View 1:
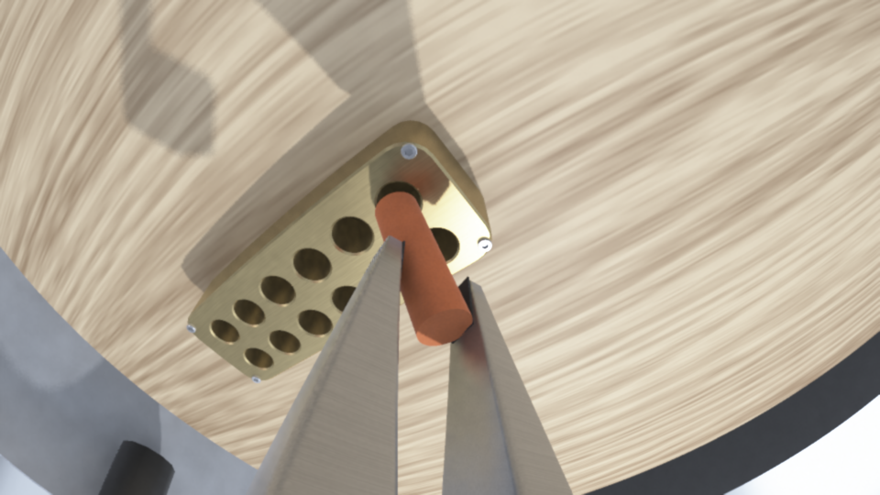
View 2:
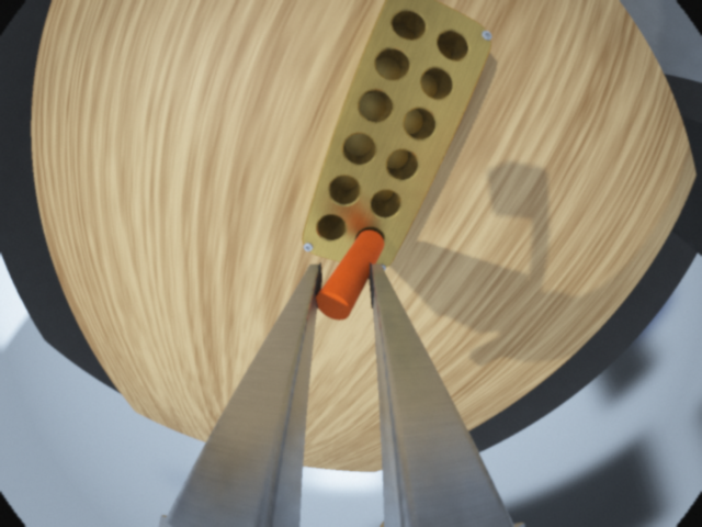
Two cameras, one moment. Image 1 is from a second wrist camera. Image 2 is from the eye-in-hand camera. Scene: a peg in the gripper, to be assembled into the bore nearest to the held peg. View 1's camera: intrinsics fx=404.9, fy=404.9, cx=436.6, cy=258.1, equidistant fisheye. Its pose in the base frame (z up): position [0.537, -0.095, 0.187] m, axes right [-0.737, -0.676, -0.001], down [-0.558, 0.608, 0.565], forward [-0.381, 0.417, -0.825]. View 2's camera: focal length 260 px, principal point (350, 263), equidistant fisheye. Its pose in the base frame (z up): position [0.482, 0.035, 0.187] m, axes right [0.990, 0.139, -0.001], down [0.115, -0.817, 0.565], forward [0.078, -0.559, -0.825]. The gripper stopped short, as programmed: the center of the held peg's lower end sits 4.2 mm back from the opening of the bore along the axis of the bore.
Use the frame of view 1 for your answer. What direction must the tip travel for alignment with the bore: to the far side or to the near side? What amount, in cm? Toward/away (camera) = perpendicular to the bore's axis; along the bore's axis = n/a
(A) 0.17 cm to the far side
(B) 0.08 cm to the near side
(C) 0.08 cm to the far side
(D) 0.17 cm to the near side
B
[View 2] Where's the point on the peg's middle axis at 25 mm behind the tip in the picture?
(355, 267)
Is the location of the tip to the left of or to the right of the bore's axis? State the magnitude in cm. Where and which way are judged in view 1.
0.03 cm left
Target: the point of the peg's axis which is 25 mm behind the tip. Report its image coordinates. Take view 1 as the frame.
(415, 257)
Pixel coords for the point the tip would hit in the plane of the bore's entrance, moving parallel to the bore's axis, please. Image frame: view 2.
(370, 239)
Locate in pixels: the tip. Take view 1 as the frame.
(396, 210)
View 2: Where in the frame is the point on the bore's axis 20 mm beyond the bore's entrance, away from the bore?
(372, 259)
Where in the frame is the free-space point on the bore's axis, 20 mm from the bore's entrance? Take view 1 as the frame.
(393, 231)
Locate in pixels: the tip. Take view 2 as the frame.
(370, 242)
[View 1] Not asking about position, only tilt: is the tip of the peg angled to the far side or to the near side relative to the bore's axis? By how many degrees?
6 degrees to the near side
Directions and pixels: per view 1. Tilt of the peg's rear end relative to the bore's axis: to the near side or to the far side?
Far side
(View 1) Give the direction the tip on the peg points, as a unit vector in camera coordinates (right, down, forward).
[-0.31, -0.67, 0.67]
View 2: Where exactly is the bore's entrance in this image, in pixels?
(370, 240)
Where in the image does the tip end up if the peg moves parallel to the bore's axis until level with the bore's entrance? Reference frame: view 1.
(397, 205)
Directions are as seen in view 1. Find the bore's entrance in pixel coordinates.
(398, 203)
